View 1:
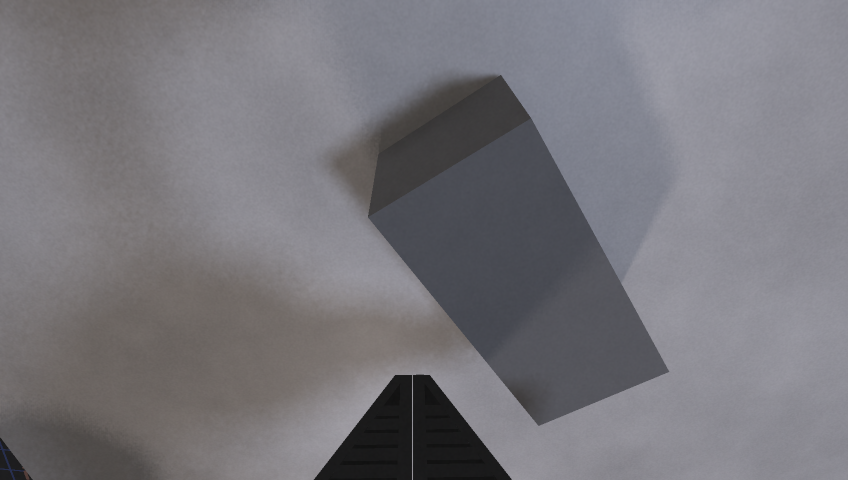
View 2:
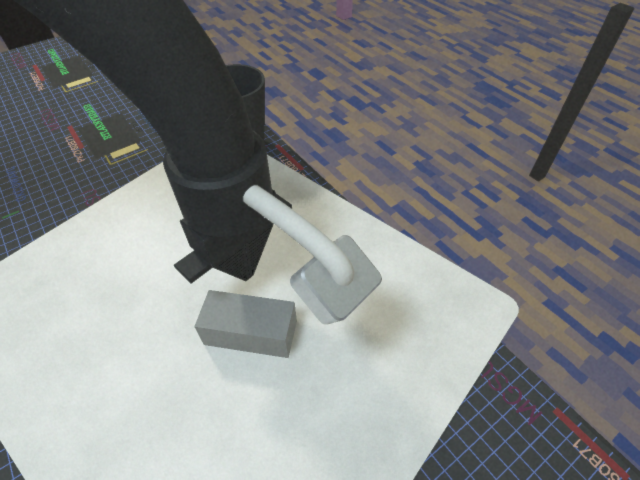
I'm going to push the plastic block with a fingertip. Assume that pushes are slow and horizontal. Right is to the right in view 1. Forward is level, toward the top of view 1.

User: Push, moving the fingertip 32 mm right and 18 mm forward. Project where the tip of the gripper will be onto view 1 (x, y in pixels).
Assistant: [541, 329]

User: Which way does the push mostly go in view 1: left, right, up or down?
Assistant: right

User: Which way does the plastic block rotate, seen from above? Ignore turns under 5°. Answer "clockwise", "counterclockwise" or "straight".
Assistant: counterclockwise
